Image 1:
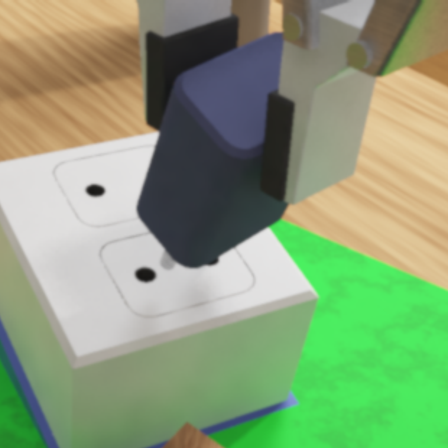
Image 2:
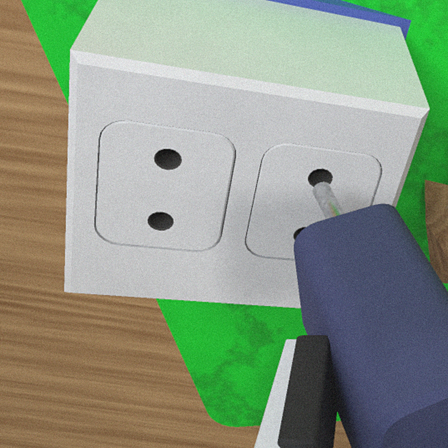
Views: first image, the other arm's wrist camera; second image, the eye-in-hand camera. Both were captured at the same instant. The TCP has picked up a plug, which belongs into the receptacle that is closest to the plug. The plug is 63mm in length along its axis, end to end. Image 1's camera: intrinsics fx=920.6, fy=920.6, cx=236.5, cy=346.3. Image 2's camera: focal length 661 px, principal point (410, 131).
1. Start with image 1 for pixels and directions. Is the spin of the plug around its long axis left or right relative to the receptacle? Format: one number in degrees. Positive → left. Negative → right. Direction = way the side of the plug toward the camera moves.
-16.1
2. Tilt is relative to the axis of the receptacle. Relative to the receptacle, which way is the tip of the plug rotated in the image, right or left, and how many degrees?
Left, 8.6 degrees
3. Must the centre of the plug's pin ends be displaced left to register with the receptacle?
Yes
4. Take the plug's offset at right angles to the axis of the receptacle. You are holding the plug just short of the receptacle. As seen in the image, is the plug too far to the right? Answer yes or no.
Yes
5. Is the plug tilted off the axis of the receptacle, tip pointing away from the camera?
Yes
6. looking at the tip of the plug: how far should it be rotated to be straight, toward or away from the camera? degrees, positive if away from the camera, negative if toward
-12.9°
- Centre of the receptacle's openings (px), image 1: (177, 266)
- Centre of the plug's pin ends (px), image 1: (194, 247)
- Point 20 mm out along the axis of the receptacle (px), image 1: (185, 211)
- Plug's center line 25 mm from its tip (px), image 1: (218, 193)
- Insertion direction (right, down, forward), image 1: [-0.14, 0.64, 0.75]
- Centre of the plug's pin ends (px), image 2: (323, 217)
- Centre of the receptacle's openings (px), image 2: (312, 207)
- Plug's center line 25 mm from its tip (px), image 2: (360, 292)
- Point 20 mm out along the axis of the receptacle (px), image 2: (316, 263)
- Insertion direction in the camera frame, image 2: [-0.17, -0.55, 0.82]
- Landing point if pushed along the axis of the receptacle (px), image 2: (321, 198)
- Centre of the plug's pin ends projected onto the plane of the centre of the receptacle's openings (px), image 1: (191, 267)
